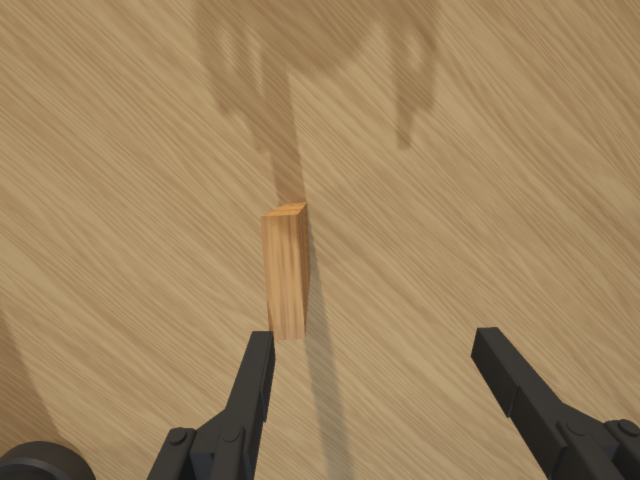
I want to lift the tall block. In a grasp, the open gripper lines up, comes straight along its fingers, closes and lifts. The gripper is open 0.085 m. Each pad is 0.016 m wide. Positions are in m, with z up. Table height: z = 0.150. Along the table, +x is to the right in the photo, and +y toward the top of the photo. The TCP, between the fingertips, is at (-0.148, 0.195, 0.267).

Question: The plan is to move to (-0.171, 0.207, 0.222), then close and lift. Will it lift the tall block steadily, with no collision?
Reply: Yes.

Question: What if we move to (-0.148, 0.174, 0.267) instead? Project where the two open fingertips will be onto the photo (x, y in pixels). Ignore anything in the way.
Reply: (275, 392) and (469, 388)

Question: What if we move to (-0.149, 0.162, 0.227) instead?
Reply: (282, 367) and (433, 364)
